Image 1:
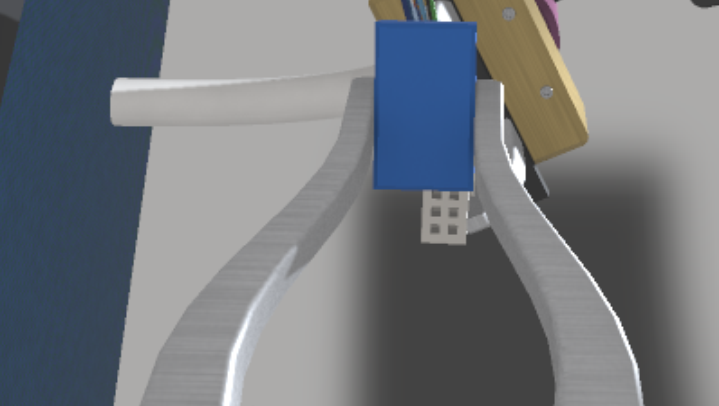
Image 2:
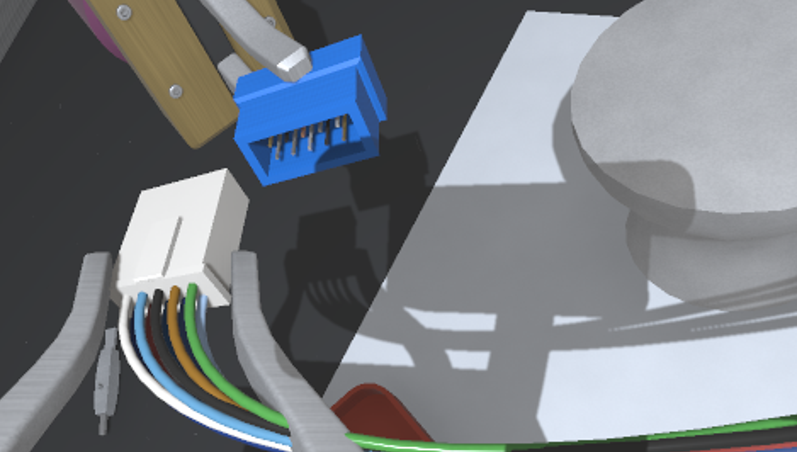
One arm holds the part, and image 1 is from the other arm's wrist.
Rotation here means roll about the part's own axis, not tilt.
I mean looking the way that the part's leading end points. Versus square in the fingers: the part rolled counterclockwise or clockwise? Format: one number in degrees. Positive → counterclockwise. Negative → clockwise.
+29

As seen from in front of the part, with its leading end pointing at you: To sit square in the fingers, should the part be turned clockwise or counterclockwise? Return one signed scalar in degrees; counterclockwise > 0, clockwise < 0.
+29

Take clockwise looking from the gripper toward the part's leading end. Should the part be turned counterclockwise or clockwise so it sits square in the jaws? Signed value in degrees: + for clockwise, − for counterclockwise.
+29
